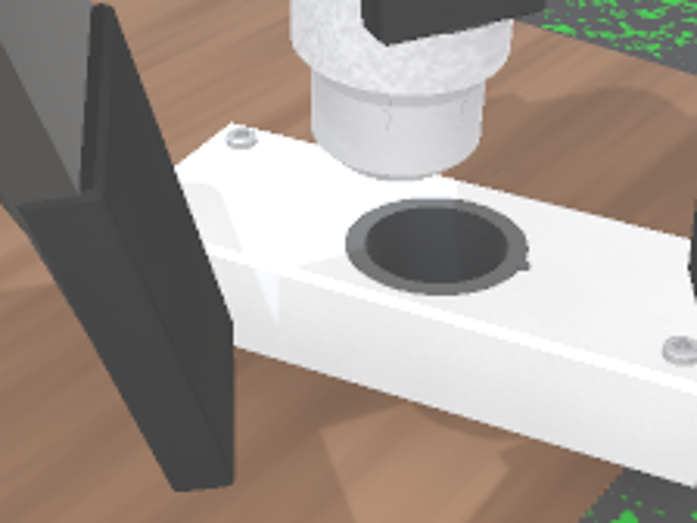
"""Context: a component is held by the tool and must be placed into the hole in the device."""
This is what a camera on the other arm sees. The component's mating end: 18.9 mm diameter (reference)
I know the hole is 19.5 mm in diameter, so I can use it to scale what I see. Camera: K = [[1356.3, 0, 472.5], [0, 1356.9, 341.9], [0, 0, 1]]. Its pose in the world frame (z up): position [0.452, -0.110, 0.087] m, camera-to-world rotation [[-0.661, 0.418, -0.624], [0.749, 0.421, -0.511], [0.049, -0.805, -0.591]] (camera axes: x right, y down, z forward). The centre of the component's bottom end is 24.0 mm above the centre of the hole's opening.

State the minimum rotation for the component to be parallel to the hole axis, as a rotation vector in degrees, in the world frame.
[5, -2, 0]

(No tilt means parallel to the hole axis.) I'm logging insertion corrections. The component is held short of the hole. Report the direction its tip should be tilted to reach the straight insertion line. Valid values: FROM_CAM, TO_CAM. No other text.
TO_CAM

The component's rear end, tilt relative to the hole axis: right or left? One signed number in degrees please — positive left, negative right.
-2

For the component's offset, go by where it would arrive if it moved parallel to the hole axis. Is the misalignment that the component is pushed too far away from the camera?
No

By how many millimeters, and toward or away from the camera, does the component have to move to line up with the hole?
18.4 mm away from the camera.

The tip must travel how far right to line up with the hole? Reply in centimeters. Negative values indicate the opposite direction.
0.55

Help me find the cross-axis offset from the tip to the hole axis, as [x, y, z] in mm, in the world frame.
[-17.2, -8.4, 0.0]

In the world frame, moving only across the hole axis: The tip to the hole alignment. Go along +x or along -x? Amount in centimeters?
-x, 1.72 cm

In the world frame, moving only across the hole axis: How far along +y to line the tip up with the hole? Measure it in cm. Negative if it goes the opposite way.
-0.84

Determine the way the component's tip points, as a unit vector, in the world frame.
[-0.04, -0.08, -1.00]

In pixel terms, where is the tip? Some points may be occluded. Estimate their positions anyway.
(394,149)

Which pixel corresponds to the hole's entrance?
(436,243)

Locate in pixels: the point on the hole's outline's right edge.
(508,246)

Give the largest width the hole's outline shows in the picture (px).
144 px

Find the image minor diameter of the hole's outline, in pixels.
77 px

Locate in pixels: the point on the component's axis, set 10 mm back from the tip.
(399,71)

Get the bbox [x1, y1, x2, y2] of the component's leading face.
[336, 118, 452, 182]

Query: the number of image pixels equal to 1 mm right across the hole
7.4

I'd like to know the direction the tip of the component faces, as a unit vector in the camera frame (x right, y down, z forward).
[-0.08, 0.75, 0.65]

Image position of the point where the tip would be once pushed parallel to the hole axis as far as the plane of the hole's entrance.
(392,321)

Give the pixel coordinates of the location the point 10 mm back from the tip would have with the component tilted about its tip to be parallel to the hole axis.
(396,67)
